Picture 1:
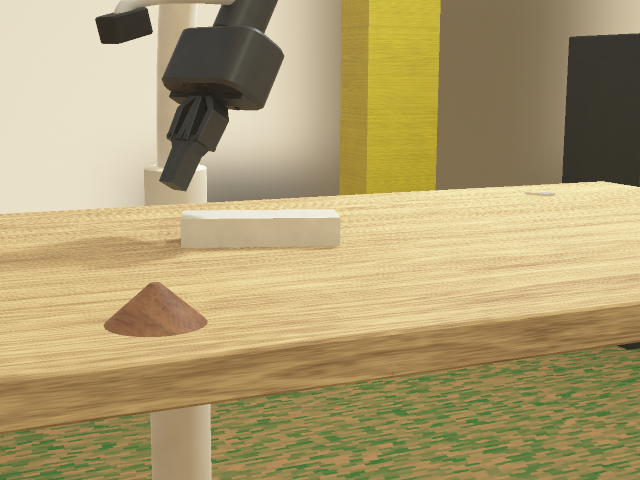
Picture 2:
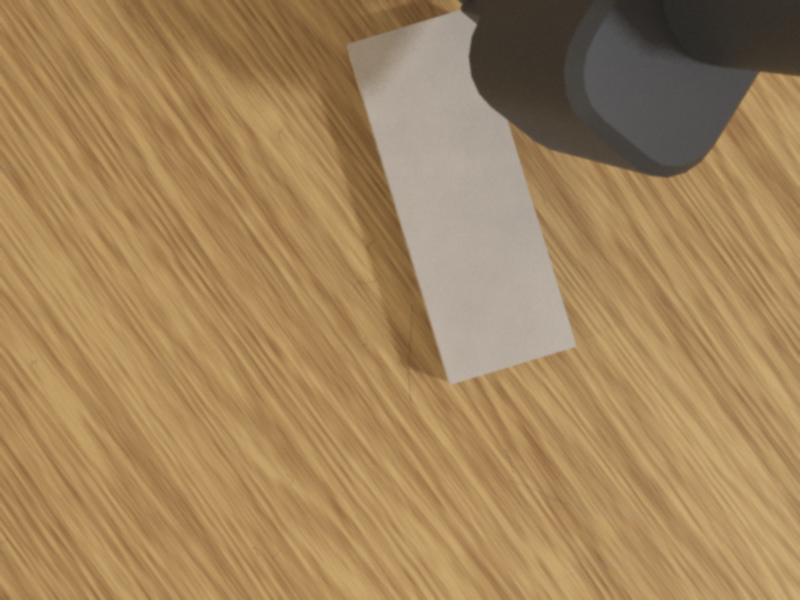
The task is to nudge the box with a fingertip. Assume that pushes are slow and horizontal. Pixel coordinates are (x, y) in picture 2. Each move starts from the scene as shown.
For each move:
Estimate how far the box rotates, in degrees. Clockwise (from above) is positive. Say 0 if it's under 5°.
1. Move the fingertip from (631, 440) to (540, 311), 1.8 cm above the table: 0
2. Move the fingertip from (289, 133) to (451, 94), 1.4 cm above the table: 35
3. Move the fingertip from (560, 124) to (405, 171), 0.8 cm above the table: -32
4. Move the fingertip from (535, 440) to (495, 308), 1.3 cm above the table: 0
